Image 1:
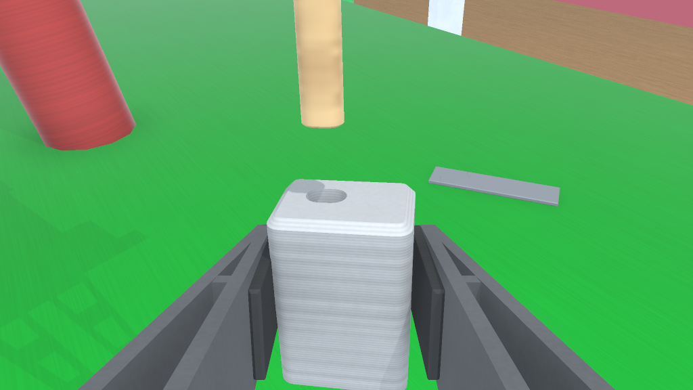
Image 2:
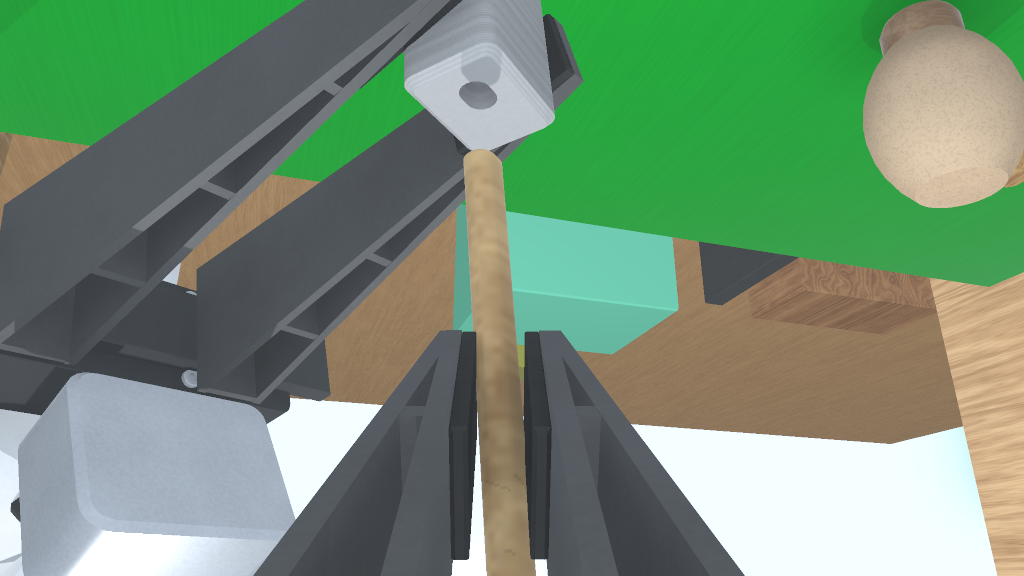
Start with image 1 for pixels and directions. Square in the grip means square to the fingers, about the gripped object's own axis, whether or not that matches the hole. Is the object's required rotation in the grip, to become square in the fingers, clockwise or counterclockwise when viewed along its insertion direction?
Clockwise
